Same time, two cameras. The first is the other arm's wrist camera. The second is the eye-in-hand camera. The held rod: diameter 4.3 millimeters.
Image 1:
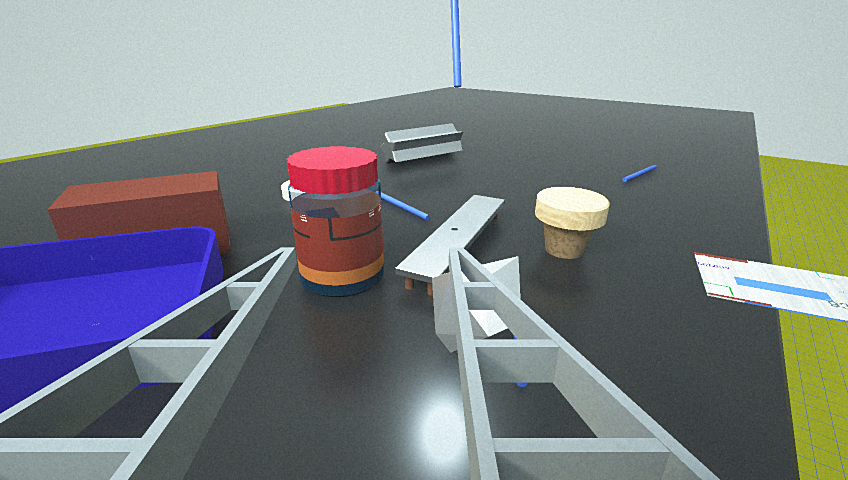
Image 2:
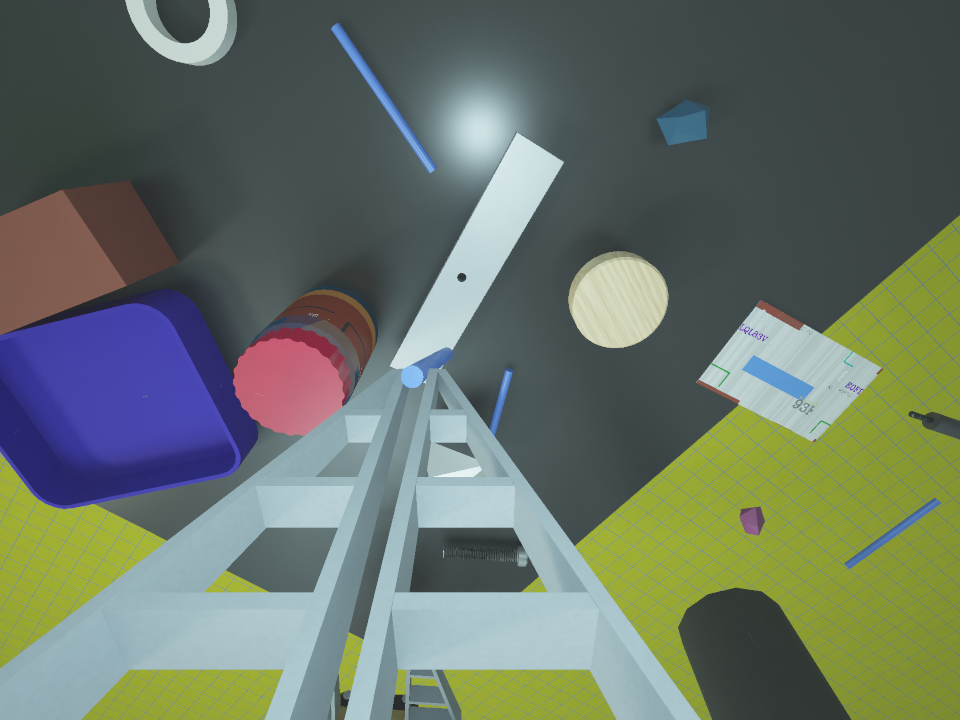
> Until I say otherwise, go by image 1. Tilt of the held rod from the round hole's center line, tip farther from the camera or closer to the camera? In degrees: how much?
Closer, 20°
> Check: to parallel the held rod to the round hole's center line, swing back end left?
No
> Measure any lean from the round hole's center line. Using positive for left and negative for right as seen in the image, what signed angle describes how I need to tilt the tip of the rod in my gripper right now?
5°
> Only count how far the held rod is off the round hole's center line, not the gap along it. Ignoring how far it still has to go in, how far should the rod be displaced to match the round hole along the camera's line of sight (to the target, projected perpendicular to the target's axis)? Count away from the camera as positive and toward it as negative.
+2 mm
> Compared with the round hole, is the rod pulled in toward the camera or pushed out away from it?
Pulled in
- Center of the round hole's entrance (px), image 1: [454, 229]
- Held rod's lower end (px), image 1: [457, 86]
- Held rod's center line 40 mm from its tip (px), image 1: [454, 9]
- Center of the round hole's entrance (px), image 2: [461, 277]
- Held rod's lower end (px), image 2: [446, 353]
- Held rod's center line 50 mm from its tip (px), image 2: [425, 367]
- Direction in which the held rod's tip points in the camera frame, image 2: [0.03, -0.08, 1.00]
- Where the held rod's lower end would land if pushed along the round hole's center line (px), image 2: [457, 281]
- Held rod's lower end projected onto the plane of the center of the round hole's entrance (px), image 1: [451, 230]
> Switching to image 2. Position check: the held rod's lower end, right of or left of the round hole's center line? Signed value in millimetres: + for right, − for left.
-2
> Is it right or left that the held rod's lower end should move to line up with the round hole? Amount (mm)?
Right, 2 mm
